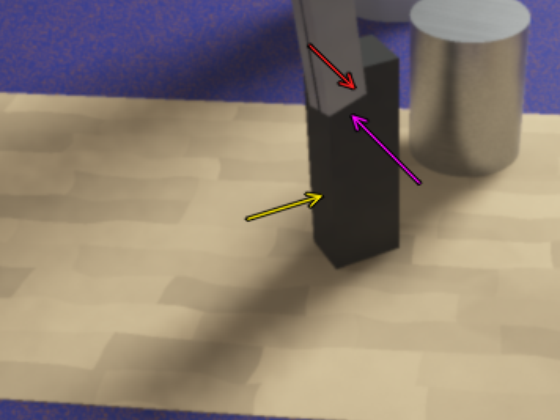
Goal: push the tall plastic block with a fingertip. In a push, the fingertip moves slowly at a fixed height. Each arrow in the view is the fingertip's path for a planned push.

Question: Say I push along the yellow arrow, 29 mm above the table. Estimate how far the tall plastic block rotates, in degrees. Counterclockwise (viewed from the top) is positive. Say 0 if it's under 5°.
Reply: -12
